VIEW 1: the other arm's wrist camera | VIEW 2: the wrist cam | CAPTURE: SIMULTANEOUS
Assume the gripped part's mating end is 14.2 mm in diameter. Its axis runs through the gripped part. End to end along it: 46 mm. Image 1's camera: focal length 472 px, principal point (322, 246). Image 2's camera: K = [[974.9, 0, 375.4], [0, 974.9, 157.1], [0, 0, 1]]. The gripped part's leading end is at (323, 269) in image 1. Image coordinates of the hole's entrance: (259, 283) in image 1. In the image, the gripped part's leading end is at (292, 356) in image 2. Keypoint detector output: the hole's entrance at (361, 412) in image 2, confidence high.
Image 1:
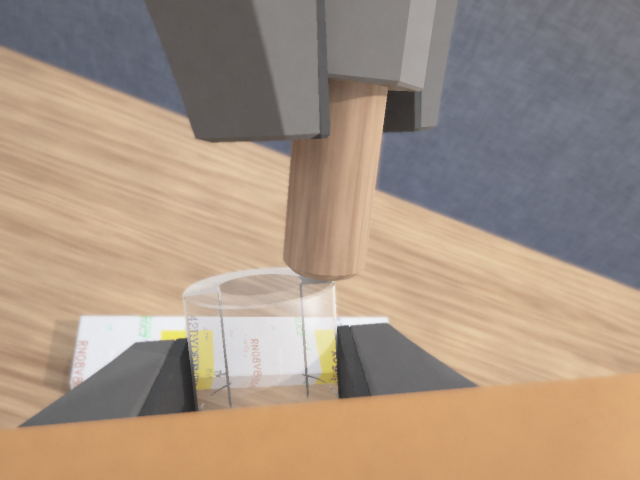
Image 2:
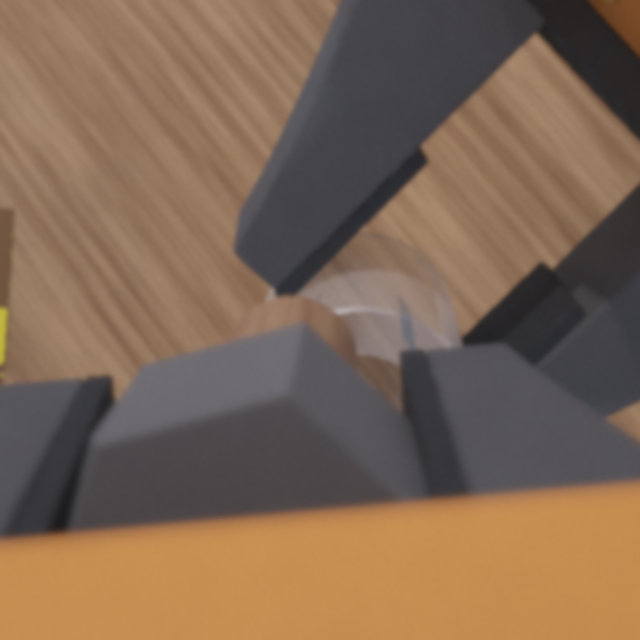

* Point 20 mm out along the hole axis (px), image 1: (250, 166)
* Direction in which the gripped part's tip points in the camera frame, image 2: [-0.01, -0.10, 0.99]
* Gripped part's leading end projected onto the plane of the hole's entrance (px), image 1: (323, 279)
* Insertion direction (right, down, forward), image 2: [-0.03, -0.29, 0.96]
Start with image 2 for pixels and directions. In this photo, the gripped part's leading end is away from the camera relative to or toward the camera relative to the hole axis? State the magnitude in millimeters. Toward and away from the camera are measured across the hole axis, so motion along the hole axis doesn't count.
7.8 mm toward
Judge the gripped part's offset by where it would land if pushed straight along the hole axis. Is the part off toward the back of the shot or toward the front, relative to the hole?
Toward the front
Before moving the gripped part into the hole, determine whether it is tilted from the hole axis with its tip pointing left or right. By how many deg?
1 degree right
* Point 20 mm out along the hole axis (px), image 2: (364, 526)
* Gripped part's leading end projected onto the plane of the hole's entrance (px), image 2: (293, 348)
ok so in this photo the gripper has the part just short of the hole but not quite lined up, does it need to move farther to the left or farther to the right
farther to the right
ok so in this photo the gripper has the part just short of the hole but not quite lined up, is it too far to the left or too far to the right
too far to the left
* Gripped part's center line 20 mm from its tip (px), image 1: (335, 151)
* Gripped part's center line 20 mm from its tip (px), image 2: (276, 424)
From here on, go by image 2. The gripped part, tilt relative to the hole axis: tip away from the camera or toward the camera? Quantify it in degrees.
11 degrees away
